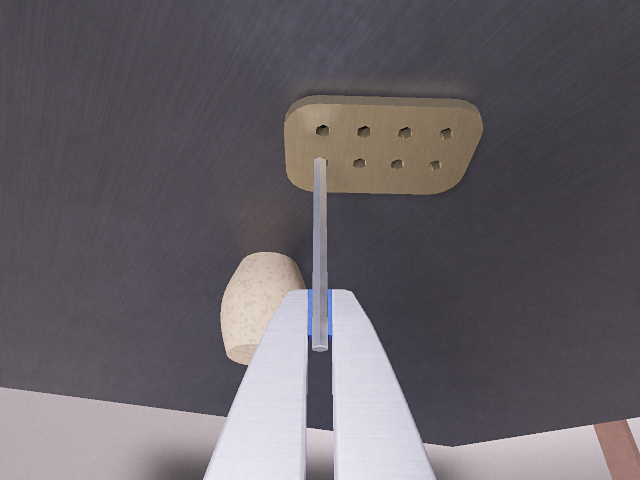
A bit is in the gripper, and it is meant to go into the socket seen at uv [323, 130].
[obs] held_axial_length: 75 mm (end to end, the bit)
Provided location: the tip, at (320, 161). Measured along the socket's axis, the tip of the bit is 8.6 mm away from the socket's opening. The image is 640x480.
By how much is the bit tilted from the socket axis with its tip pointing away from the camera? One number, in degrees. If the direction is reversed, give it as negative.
-2
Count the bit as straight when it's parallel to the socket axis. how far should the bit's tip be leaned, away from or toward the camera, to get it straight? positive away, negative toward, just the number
+2°
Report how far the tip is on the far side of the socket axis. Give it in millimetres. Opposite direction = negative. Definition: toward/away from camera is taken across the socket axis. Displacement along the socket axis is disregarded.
7.9
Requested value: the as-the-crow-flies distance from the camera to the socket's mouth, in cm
16.3 cm
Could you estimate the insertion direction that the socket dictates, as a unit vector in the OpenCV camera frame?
[0.01, -0.82, 0.57]
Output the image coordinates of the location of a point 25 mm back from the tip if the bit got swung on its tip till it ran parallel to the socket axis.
(319, 210)
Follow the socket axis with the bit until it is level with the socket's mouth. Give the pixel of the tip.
(320, 146)
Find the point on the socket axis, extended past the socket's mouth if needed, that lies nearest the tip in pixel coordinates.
(323, 146)
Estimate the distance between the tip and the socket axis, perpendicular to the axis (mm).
8.0
